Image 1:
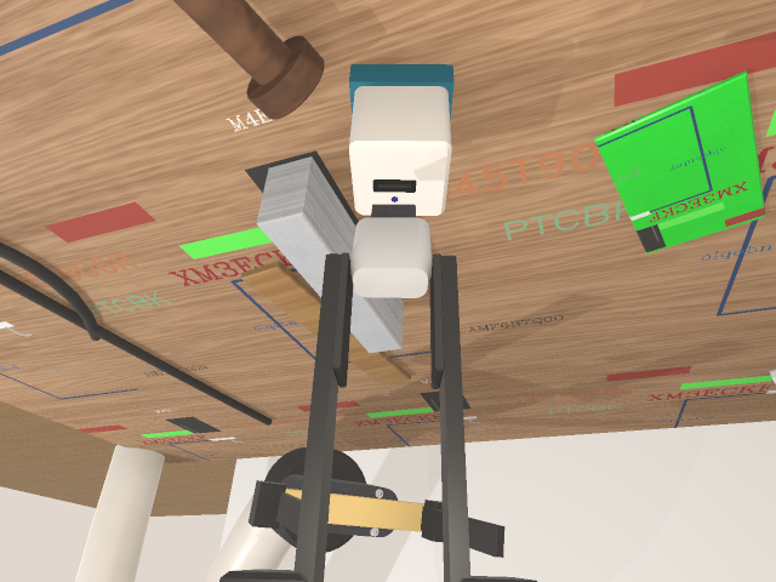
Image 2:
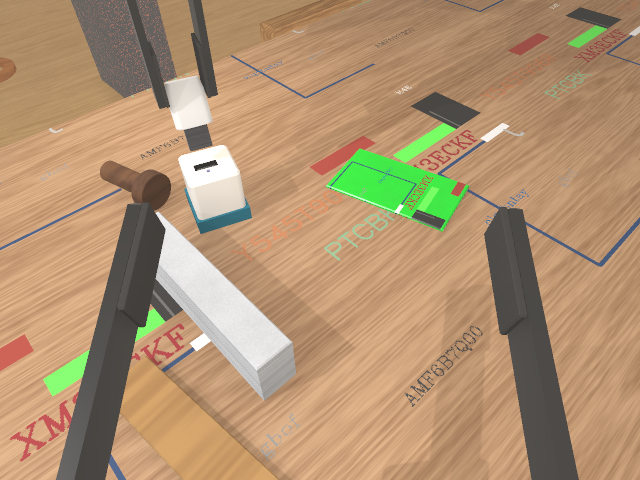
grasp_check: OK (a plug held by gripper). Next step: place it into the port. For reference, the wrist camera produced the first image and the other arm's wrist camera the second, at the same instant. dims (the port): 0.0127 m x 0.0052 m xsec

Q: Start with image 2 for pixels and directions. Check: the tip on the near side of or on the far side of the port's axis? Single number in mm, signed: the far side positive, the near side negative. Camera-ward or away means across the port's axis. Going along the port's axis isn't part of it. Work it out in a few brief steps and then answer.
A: Image 2: tip at [201, 147], port at [205, 165]
Image 1: tip at [393, 211], port at [394, 186]
Let g be the gap along the axis, d the offset away from image 2's camera, and s the offset to the right in image 2
s ≈ -0.1 mm
In image 2 it looks 9.5 mm out along the axis: 0.8 g + 0.6 d = 9.5
In image 1 it looks 6.9 mm out along the axis: 0.71 g - 0.7 d + 0.06 s = 6.9
Solving: g = 10.9 mm, d = 1.2 mm
Final answer: +1.2

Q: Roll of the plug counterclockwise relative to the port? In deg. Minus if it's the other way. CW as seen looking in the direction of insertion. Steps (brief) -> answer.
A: Across its tip, its midline runs from [190, 150] to [212, 144]
Matched to the port, that would run from [190, 150] to [212, 144]
So it's rolled about 0°
Final answer: 0

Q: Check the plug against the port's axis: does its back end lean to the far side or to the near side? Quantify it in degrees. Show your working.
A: If it were straight, the plug would be seen about 55° from end-on
It's seen about 76° from end-on
Its back end leans 76 - 55 = 21° to the far side, so its tip points to the near side
Final answer: Far side, 21°

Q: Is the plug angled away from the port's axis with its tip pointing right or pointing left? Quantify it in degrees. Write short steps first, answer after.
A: Tip at [201, 147]
30 mm back along its center line: [184, 89]
If it were straight, that would be at [188, 96]
The difference has a component of 2.5 px left
At about 2.08 px/mm, that's 2.5 / 2.08 = 1.2 mm
Its back end leans asin(1.2 / 30) = 2° that way, so its tip points right
Final answer: Right, 2°

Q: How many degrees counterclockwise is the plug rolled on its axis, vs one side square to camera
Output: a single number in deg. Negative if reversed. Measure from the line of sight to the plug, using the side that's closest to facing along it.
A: +5
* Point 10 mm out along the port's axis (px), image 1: [393, 211]
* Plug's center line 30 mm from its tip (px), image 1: [391, 270]
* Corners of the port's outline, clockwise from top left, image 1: [372, 179], [416, 179], [415, 192], [373, 192]
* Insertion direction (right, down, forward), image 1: [0.03, -0.84, 0.54]
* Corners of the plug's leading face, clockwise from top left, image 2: [189, 149], [211, 143], [213, 145], [190, 151]
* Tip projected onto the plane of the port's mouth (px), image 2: [205, 164]
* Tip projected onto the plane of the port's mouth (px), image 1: [394, 183]
